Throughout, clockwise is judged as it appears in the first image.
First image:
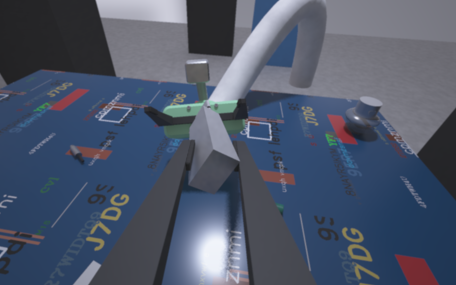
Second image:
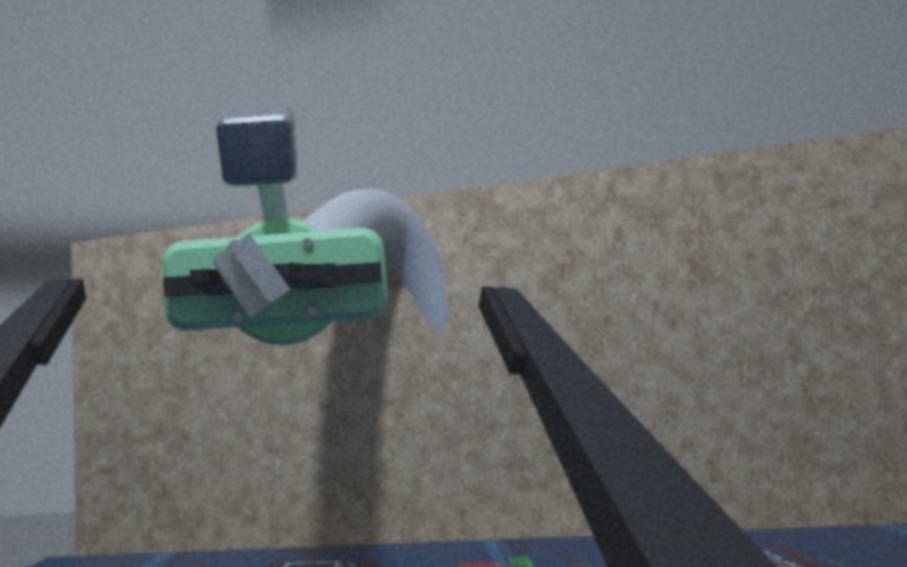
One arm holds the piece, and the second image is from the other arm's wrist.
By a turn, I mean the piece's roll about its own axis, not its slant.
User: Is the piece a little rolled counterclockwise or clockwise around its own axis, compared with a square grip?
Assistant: Clockwise

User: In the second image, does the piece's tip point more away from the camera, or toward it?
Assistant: Toward

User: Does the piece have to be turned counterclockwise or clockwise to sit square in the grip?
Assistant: Counterclockwise

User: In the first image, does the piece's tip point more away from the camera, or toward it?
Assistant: Away
